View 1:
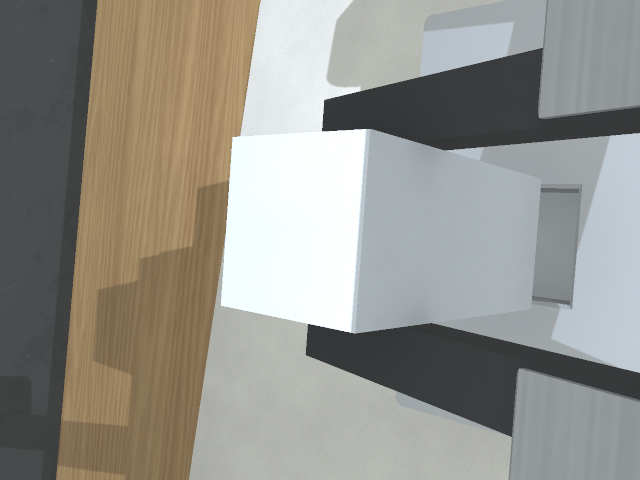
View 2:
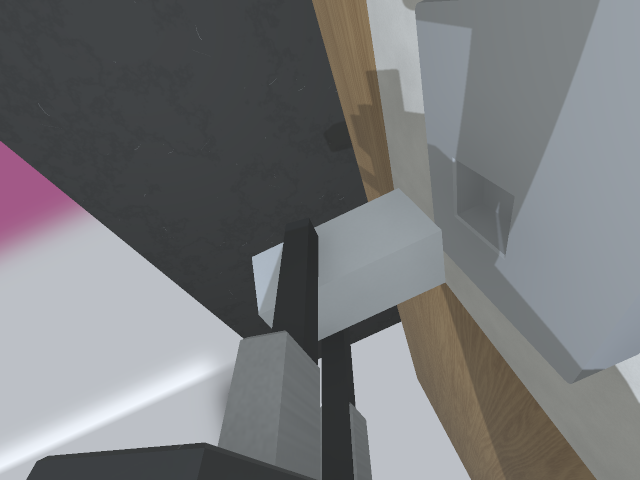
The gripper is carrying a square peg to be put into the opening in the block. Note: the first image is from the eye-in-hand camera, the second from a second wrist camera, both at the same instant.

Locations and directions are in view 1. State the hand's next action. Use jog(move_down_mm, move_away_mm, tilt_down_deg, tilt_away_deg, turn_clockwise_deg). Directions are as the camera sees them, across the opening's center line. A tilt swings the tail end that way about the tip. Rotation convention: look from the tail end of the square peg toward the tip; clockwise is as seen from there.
jog(-0.1, 0.1, 0, 0, 0)
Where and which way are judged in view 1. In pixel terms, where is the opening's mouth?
(516, 242)
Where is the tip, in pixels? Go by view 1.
(475, 239)
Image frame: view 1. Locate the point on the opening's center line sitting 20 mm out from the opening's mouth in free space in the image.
(482, 239)
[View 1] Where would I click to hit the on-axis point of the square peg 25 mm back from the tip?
(420, 235)
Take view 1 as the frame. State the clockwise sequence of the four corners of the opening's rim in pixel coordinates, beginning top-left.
(469, 186), (577, 188), (568, 305), (461, 291)
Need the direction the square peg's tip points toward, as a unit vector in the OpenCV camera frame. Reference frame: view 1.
[0.65, 0.03, 0.76]
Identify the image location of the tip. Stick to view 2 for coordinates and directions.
(421, 234)
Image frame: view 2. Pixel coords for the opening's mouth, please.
(478, 208)
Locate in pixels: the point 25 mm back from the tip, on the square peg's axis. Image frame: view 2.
(363, 261)
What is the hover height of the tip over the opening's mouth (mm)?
23.8
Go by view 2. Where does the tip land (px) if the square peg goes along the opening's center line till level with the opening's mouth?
(478, 208)
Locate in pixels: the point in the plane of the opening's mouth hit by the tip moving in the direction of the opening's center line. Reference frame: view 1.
(516, 243)
